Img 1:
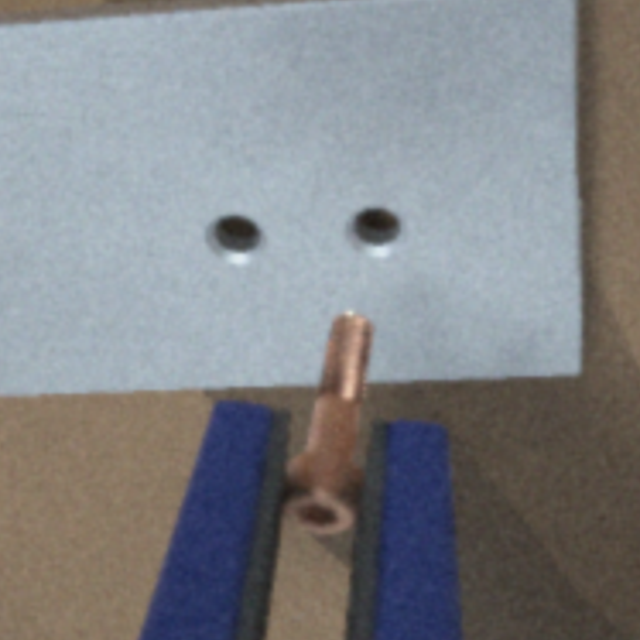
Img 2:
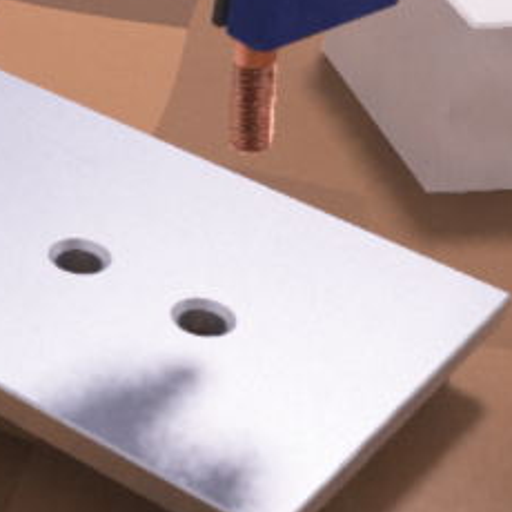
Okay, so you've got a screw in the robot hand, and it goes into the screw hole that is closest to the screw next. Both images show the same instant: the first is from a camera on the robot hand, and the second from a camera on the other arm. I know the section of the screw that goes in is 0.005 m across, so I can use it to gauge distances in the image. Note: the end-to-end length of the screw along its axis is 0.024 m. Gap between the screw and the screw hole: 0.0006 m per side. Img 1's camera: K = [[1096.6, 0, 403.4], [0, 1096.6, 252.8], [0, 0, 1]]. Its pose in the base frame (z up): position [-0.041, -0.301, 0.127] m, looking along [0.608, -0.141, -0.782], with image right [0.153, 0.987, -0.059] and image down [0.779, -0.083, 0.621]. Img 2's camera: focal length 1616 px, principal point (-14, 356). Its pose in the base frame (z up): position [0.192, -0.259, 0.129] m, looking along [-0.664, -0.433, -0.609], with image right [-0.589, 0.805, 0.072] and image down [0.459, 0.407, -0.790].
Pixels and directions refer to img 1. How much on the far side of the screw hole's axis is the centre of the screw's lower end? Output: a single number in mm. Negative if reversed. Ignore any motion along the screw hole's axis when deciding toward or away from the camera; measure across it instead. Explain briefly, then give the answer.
Img 1: tip at (353, 326), screw hole at (376, 232)
Img 2: tip at (249, 143), screw hole at (203, 317)
Let g be the gap along the axis, d the offset away from img 1's camera, and s the offset to the right in img 1
s ≈ -1.2 mm
In img 1 it looks 10.8 mm out along the axis: 0.61 g + 0.79 d + 0.01 s = 10.8
In img 2 it looks 20.7 mm out along the axis: 0.82 g - 0.44 d - 0.37 s = 20.7
Solving: g = 22.7 mm, d = -3.8 mm
Answer: -3.8
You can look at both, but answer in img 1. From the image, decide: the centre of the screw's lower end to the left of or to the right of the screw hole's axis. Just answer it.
left
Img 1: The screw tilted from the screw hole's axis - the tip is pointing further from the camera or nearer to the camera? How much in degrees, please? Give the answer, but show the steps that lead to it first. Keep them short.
If it were straight, the screw would be seen about 43° from end-on
It's seen about 50° from end-on
Its tail end leans 50 - 43 = 7° further from the camera, so its tip points nearer to the camera
Answer: nearer, 7°
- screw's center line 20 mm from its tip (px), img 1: (325, 478)
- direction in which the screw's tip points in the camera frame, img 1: [0.11, -0.71, 0.69]
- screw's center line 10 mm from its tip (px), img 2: (254, 68)
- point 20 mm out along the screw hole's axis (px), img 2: (230, 177)
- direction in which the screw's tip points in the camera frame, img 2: [0.06, 0.76, 0.65]
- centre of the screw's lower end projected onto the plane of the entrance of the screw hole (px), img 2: (218, 302)
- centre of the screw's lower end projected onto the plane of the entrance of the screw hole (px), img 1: (370, 207)
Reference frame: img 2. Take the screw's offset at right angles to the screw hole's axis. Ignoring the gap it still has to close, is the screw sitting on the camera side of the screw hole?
No
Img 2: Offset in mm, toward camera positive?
-3.7 mm
